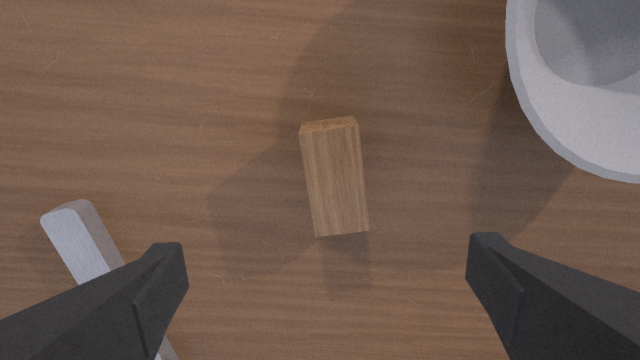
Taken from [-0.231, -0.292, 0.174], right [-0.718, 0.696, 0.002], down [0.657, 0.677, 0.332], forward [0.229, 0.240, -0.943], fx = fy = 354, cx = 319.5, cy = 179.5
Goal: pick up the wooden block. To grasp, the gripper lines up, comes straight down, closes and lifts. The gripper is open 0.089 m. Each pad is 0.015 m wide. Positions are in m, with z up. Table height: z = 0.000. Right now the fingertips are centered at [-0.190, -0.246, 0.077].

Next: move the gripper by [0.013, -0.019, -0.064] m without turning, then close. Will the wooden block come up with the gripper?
Yes

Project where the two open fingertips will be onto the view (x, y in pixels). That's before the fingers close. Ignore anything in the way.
[183, 183] and [367, 177]

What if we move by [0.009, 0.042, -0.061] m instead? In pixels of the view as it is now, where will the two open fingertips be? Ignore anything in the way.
[281, 260] and [455, 255]

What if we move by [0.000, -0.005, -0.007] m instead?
[183, 244] and [449, 235]

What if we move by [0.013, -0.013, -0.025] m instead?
[162, 228] and [393, 221]

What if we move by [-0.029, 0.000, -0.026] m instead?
[260, 178] and [503, 170]

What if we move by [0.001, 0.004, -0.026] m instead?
[215, 235] and [443, 228]

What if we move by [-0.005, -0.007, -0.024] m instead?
[202, 209] and [440, 201]

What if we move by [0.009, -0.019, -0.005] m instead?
[128, 235] and [402, 226]
